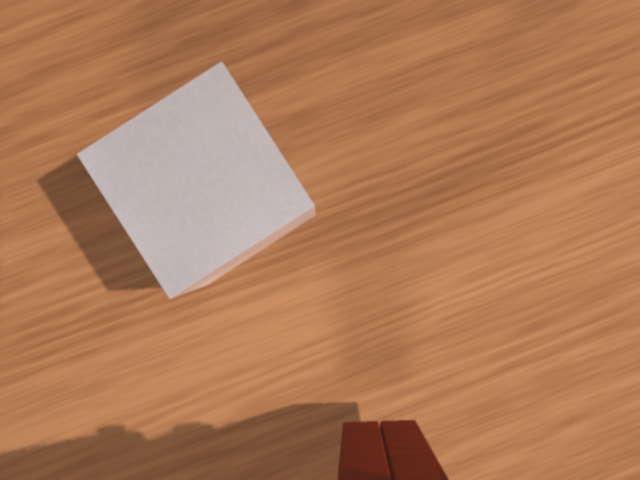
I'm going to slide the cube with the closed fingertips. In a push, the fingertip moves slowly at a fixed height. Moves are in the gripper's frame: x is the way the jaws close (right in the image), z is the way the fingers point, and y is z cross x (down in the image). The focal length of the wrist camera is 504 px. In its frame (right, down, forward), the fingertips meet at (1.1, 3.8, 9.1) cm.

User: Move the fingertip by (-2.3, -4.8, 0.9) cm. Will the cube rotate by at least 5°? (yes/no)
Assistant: yes
